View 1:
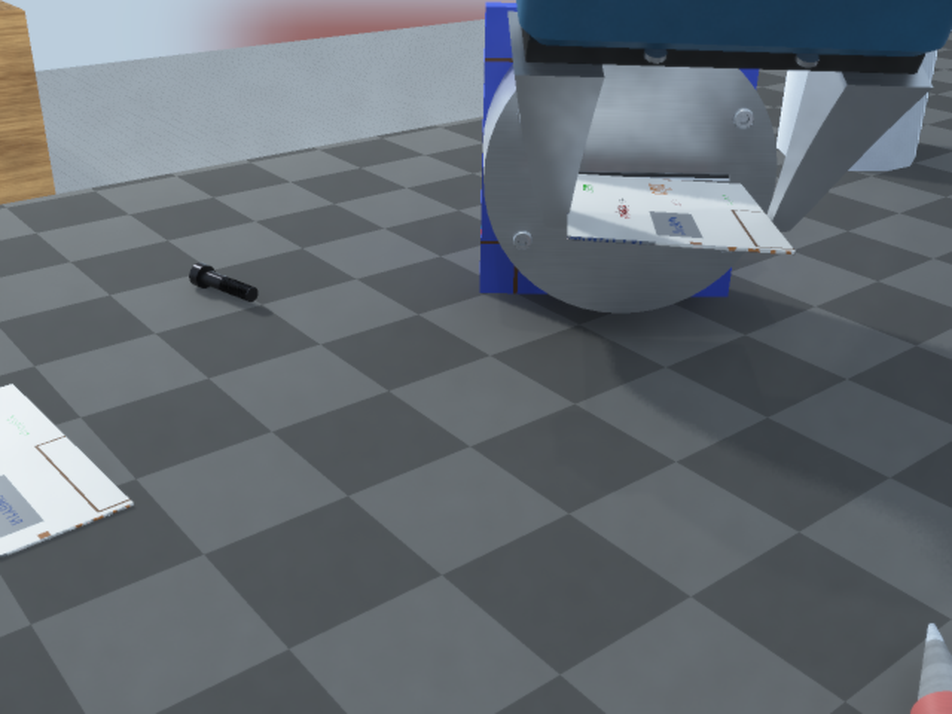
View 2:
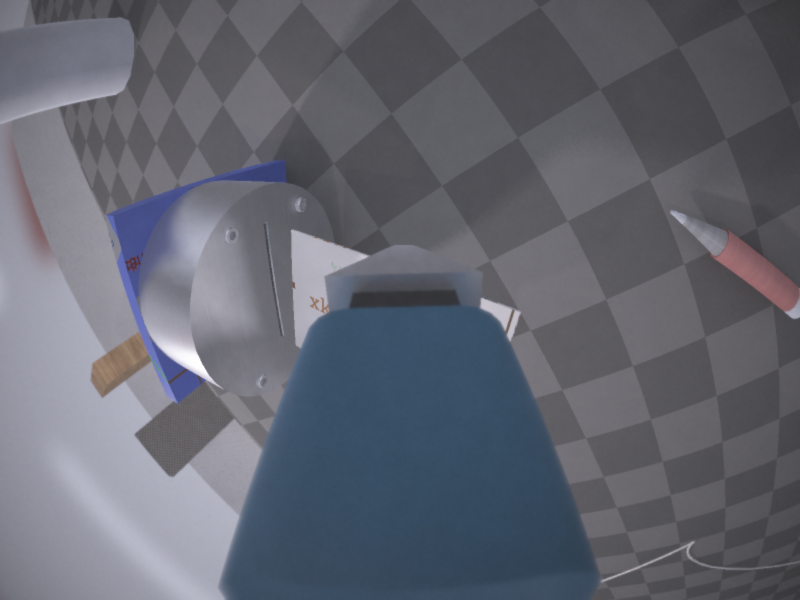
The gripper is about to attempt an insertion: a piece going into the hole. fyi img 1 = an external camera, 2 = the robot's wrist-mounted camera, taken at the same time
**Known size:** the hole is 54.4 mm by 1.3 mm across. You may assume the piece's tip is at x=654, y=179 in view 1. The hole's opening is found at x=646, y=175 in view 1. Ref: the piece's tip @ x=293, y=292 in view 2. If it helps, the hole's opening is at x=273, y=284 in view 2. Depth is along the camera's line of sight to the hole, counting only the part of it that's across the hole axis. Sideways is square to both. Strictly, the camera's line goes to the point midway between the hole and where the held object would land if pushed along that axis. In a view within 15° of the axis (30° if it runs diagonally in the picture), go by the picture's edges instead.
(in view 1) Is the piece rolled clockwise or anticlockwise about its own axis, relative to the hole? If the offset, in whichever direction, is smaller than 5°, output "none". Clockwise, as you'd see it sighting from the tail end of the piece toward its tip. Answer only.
none
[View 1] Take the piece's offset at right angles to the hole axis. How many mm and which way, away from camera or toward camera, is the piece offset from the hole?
2.1 mm toward the camera.
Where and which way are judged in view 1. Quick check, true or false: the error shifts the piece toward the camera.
True
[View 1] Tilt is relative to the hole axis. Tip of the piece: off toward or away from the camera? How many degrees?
Away, 8.4°
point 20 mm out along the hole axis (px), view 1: x=655, y=194
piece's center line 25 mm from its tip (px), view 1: x=660, y=195
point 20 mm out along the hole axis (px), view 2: x=310, y=293
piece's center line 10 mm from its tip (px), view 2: x=311, y=300
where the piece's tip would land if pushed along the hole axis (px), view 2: x=269, y=285
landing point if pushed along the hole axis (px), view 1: x=648, y=167
